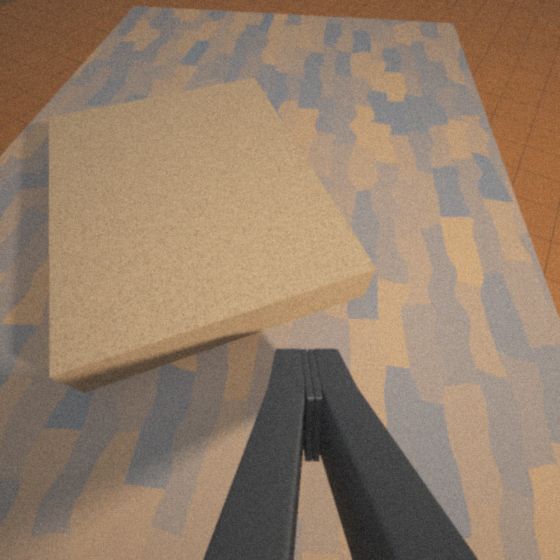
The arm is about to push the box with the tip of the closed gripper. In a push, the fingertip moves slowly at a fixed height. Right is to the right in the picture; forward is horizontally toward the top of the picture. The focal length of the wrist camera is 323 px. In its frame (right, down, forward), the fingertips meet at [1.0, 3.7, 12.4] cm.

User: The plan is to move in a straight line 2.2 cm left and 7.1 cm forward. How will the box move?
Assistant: It slides, and turns counterclockwise by about 10° (seen from above).

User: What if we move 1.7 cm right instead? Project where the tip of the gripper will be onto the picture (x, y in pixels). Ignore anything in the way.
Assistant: [350, 375]

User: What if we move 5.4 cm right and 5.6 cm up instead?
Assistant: [553, 311]

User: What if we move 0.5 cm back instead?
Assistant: [306, 390]
